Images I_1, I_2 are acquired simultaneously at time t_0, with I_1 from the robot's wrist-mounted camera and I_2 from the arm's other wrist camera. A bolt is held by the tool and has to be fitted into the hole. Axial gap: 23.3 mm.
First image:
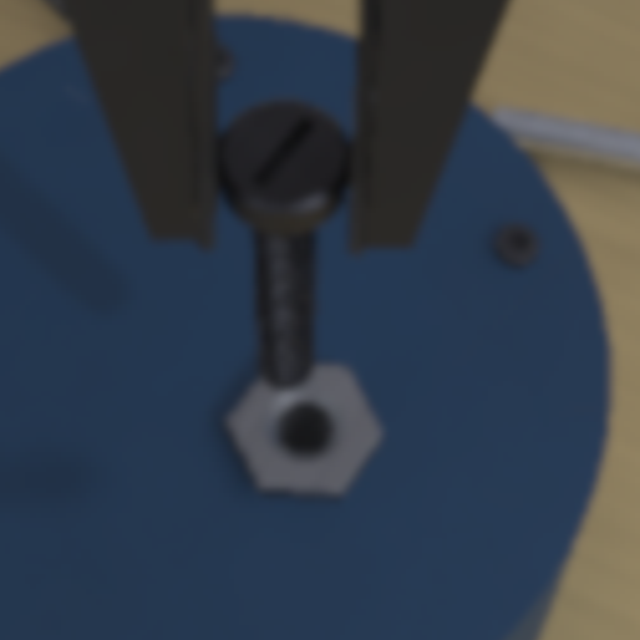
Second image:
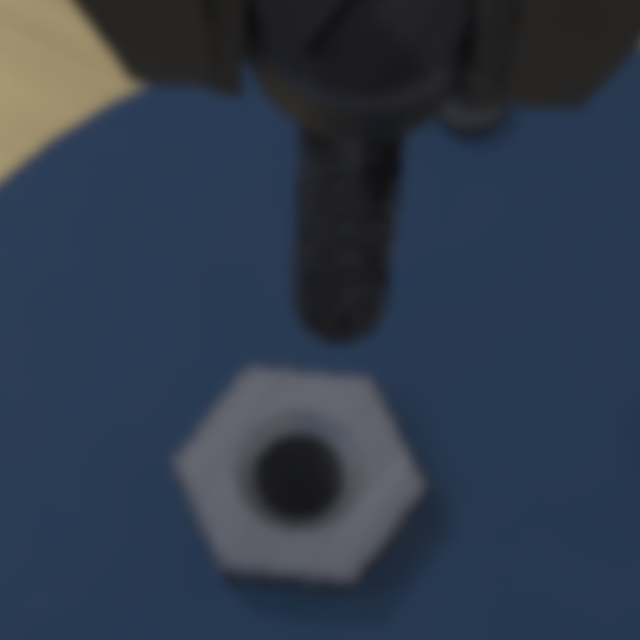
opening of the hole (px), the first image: [305, 424]
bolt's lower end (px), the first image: [285, 366]
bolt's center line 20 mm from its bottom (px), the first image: [285, 274]
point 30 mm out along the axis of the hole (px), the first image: [307, 314]
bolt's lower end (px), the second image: [339, 302]
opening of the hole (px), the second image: [299, 470]
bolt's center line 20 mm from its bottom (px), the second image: [348, 176]
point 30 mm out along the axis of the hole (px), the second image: [305, 299]
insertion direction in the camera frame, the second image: [-0.03, 0.48, 0.88]
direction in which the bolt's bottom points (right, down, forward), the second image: [-0.03, 0.44, 0.90]
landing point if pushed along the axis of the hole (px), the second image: [331, 433]
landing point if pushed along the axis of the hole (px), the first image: [285, 447]
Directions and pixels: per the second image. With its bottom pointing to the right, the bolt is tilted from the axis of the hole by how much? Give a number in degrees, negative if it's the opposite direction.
0
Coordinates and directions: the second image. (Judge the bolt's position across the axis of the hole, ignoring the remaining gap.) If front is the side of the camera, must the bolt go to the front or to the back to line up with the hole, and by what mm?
To the front, 2.8 mm.
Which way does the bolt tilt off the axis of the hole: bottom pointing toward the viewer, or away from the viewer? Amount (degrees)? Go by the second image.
away, 3 deg
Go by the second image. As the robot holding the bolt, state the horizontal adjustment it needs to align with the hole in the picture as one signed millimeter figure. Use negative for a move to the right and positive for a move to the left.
+2.1 mm
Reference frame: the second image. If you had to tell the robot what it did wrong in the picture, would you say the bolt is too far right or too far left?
I'd say it's too far right.
